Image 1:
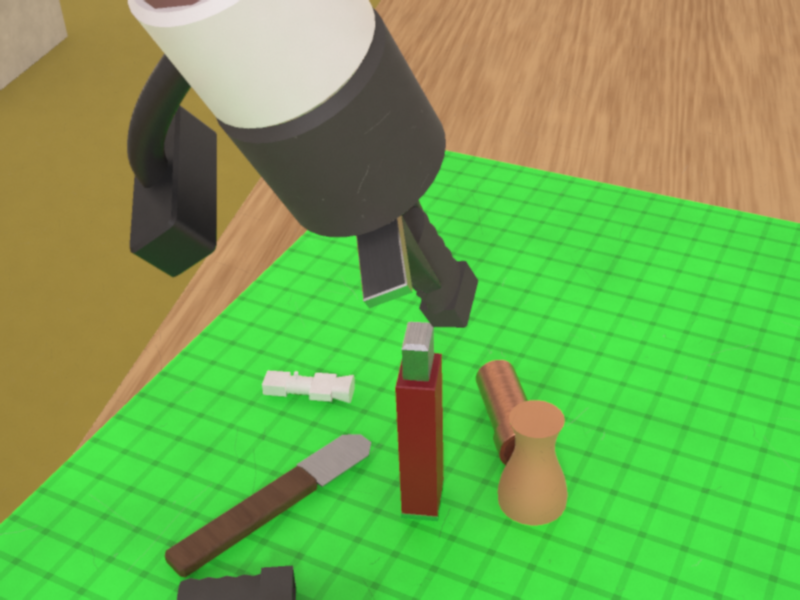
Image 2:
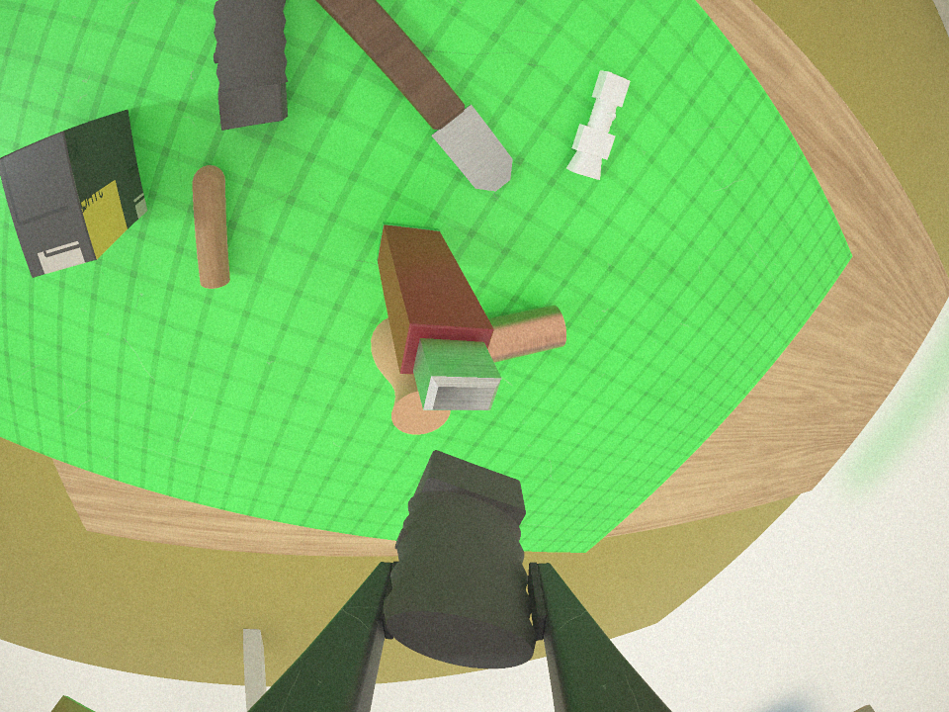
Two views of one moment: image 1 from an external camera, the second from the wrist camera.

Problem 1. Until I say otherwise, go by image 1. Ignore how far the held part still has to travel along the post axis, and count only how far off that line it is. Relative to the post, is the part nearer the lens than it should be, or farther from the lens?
Nearer

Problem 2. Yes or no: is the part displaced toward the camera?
Yes

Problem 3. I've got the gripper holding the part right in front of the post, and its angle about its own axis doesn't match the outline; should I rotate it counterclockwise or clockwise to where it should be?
Rotate it 11° counterclockwise.

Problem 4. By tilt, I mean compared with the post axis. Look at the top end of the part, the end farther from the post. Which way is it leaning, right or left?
Left

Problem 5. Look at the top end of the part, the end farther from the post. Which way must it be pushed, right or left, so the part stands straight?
Right

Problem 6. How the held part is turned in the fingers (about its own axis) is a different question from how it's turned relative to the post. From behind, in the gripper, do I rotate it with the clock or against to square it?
against

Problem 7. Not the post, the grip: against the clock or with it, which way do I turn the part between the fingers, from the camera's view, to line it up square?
against

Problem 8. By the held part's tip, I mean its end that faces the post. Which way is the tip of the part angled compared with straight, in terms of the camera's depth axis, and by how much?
Away from the camera, 18°

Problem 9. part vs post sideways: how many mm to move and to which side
18.2 mm, left

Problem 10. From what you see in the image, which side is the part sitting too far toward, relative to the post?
The right

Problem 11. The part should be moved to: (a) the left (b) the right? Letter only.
a
